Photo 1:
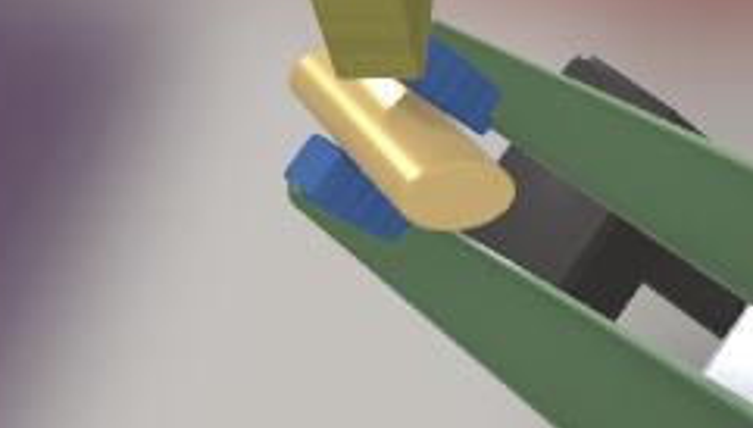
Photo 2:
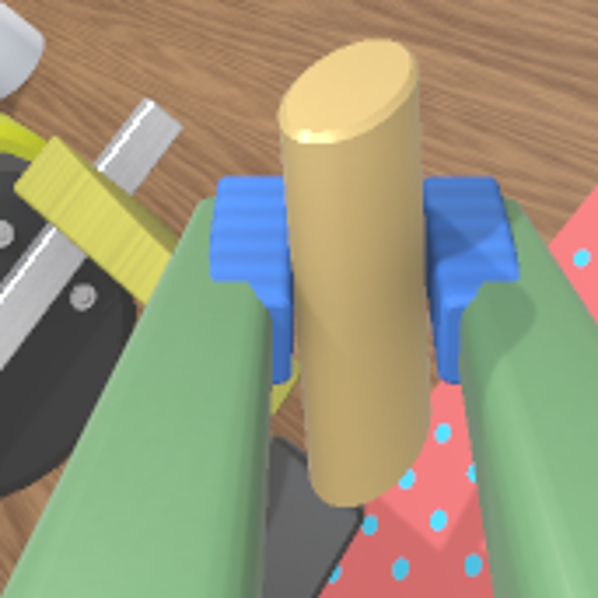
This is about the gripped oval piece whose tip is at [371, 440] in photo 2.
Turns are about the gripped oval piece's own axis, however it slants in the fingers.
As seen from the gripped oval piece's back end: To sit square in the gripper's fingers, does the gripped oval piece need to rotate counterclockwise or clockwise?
counterclockwise
